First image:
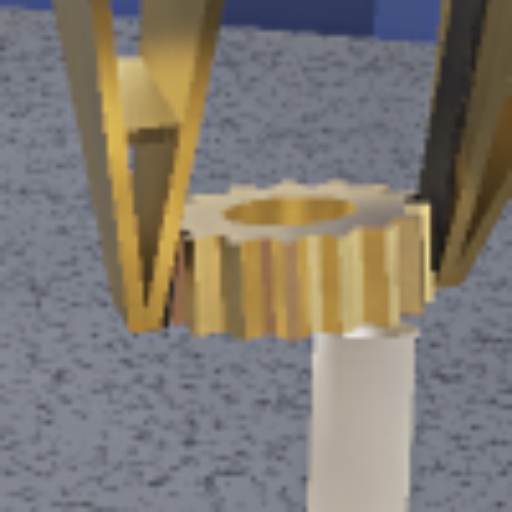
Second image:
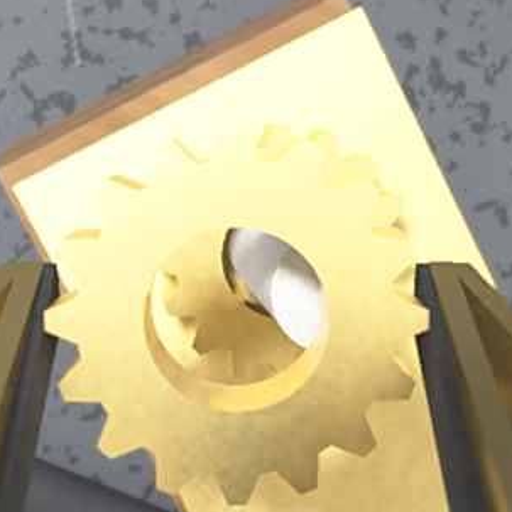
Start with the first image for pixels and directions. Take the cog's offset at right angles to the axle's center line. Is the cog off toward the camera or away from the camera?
toward the camera
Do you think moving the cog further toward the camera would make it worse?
Yes
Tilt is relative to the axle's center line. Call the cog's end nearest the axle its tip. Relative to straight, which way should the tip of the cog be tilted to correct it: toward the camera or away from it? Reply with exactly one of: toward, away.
toward
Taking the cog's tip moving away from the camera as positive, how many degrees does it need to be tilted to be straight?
-2°
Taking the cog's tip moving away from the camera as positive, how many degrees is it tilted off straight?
2°
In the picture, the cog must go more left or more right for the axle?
More right
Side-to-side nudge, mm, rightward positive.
6.8 mm
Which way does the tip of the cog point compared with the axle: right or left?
Right
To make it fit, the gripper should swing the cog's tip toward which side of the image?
Left
